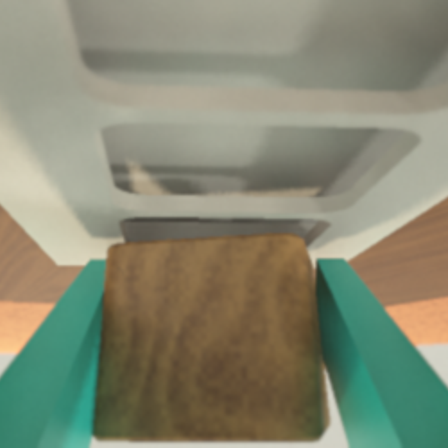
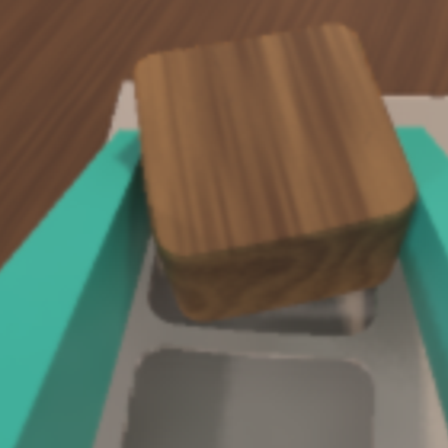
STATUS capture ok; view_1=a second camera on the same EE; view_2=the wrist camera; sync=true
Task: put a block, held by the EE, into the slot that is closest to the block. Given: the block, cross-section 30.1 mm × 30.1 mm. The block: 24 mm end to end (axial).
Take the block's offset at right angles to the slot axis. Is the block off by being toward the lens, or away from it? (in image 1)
Away from the lens, 2.1 mm.
